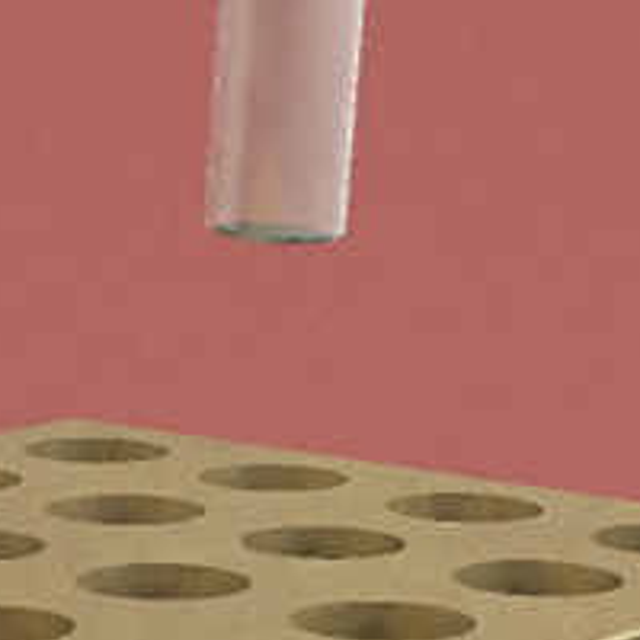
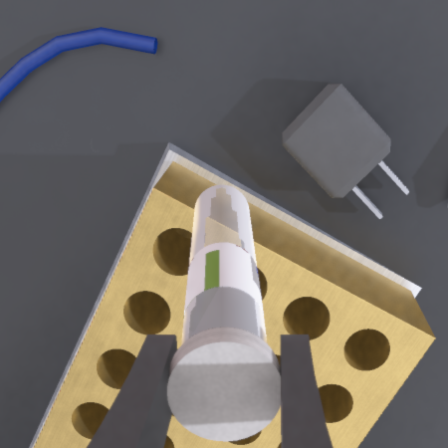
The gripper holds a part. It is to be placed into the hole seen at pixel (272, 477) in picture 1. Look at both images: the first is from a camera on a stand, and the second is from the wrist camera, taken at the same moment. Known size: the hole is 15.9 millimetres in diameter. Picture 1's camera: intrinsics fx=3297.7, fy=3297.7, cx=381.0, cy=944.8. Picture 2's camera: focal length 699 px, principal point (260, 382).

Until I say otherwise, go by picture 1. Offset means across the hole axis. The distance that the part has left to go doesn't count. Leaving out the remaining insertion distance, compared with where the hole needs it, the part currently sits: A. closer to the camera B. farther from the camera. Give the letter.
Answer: B
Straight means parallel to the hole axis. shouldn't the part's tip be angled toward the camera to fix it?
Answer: yes
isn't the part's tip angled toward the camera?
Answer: no
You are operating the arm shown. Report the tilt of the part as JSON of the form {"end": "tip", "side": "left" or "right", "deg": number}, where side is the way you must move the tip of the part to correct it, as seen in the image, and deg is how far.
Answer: {"end": "tip", "side": "right", "deg": 4}
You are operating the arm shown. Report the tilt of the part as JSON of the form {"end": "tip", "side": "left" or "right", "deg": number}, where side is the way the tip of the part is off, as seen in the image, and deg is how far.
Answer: {"end": "tip", "side": "left", "deg": 4}
